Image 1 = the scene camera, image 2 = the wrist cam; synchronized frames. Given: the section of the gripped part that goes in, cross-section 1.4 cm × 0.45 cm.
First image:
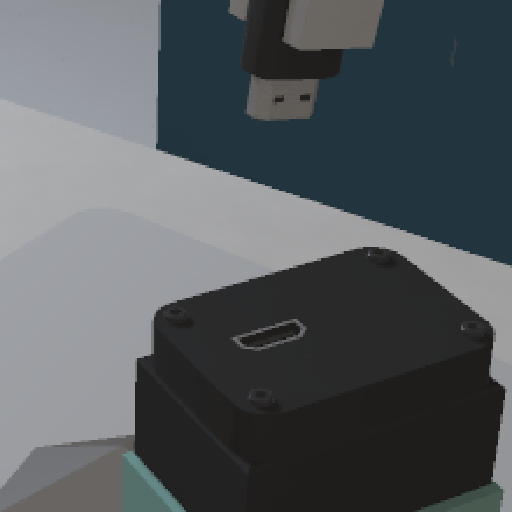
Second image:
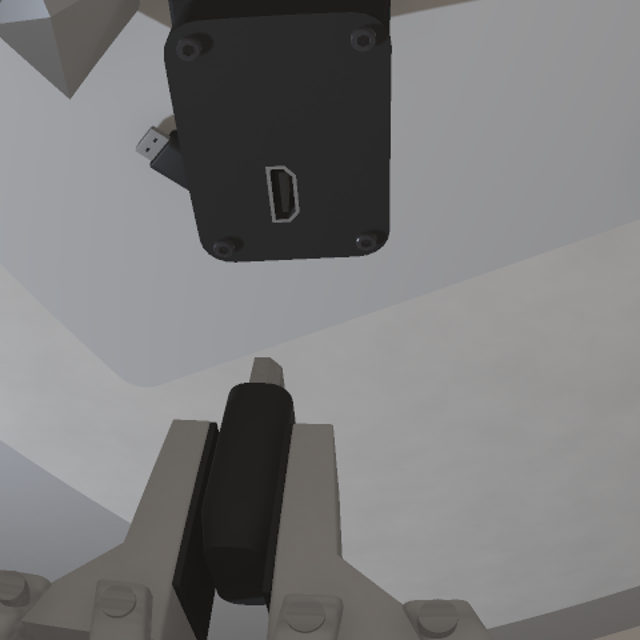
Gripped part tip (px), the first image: [281, 115]
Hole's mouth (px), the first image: [272, 336]
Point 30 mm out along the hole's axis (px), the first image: [280, 212]
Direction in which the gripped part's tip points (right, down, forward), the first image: [-0.11, 0.91, 0.39]
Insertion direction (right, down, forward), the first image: [0.02, 0.85, 0.53]
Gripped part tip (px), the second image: [272, 386]
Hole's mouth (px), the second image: [283, 194]
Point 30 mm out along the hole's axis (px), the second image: [277, 292]
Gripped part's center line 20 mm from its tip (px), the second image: [256, 474]
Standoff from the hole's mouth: 51.7 mm
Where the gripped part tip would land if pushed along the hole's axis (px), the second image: [281, 197]
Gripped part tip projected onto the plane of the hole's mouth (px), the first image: [267, 336]
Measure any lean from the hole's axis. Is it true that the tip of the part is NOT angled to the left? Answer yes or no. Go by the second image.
yes
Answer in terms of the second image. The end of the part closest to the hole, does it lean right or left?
It leans right.
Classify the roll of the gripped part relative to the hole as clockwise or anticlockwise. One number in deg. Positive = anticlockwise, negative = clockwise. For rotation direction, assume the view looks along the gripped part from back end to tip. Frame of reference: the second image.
0
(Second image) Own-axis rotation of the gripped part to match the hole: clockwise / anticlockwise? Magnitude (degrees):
0°
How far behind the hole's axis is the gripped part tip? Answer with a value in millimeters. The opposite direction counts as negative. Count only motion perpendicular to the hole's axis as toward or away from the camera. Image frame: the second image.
0.9
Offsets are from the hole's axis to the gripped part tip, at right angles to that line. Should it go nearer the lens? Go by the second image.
Yes
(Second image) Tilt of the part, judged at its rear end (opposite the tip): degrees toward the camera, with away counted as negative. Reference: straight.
10°
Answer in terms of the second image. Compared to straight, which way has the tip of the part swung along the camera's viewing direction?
Away from the camera
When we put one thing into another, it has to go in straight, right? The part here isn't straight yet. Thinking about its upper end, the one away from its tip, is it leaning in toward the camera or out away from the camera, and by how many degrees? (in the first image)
Out away from the camera, 10 degrees.
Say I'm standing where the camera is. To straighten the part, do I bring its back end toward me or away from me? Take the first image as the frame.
Toward
